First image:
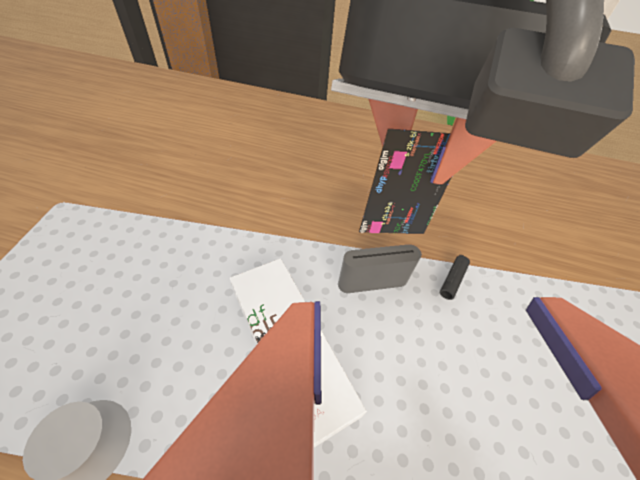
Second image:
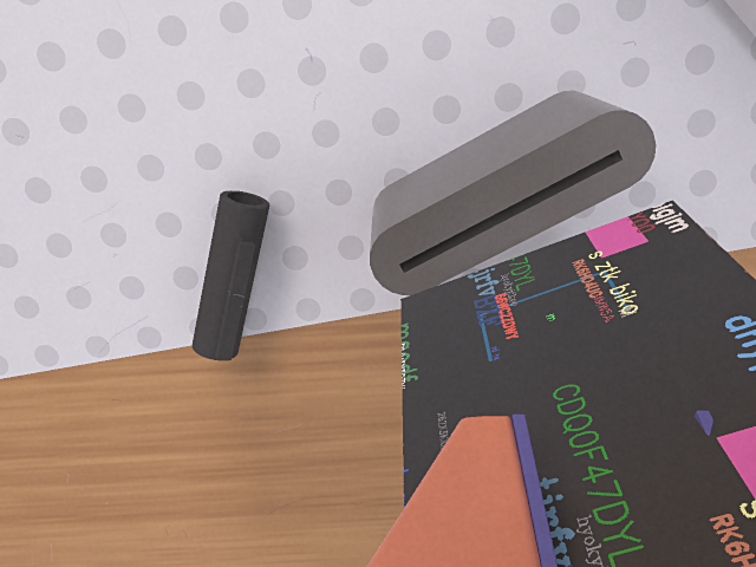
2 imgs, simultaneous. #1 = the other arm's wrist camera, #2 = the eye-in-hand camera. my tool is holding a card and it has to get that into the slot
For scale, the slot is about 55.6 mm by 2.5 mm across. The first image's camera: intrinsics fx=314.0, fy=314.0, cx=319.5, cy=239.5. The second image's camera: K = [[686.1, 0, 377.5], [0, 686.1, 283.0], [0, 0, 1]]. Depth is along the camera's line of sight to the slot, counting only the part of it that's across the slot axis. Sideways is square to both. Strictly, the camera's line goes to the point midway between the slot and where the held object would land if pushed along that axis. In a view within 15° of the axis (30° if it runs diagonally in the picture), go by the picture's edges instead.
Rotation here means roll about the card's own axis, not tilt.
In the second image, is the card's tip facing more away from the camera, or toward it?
Away

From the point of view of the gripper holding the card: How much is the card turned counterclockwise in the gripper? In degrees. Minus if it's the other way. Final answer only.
22
